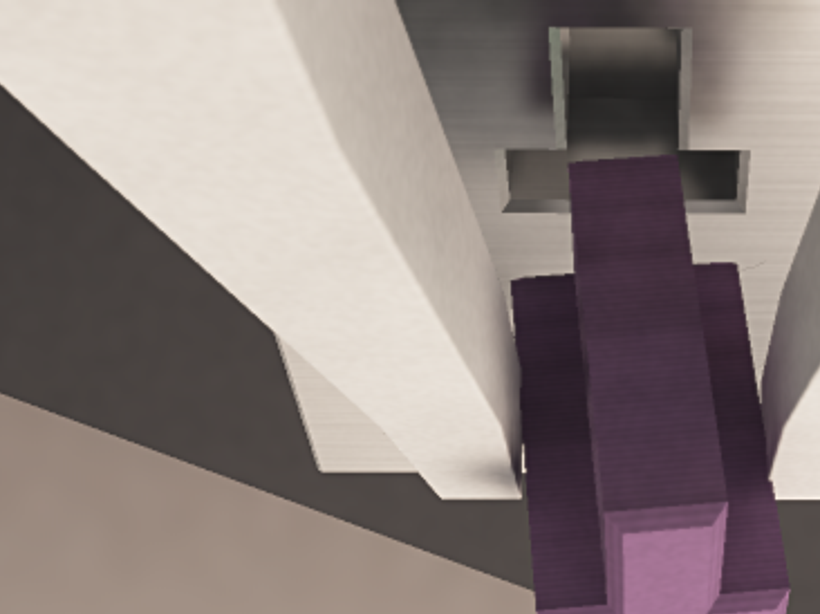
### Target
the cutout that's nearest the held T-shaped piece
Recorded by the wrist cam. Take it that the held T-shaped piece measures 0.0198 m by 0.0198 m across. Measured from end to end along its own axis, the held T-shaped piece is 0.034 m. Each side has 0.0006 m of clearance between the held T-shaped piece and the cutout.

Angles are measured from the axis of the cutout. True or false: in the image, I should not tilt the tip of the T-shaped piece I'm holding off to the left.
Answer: True

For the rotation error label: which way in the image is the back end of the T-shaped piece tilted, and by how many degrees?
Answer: Right, 6°

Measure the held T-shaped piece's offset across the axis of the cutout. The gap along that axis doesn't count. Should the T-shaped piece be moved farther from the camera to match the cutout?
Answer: No

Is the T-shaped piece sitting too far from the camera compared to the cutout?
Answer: Yes

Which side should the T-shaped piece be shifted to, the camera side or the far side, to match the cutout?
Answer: The camera side, 1.3 mm.
